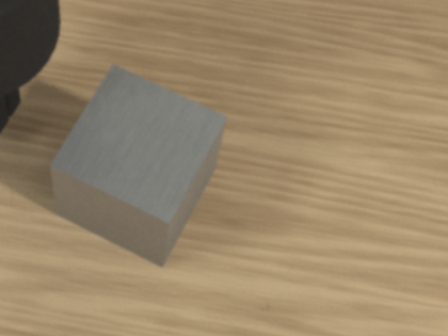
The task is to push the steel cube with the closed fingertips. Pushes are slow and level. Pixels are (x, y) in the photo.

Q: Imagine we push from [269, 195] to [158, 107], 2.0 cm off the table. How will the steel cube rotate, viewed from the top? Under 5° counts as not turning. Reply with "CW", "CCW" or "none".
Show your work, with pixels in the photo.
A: In the photo, it goes mostly left.
The center of mass is at [138, 167]. Projected to the push's height, it's at [137, 172].
The push's line passes above the center of mass.
Pushing left, above the center of mass, turns it counterclockwise.
Answer: CCW
